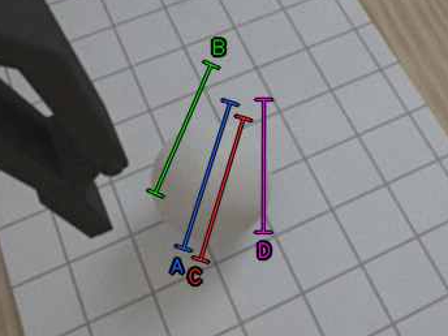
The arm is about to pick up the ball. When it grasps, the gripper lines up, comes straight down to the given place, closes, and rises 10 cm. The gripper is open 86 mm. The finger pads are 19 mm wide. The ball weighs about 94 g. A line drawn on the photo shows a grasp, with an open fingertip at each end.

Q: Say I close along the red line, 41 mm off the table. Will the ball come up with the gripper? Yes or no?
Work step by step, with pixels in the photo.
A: Open fingertips: (200, 259) and (243, 118)
Way in: clear.
The fingers overlap it by 26 mm from their tips.
Width at the pads: 64 mm
Once gripped, the pads press on it about 10° from head-on.
Weight: about 94 g
Center of mass: (213, 182), 8 mm horizontally from the middle of where it's gripped
The pads can hold that.
Answer: Yes
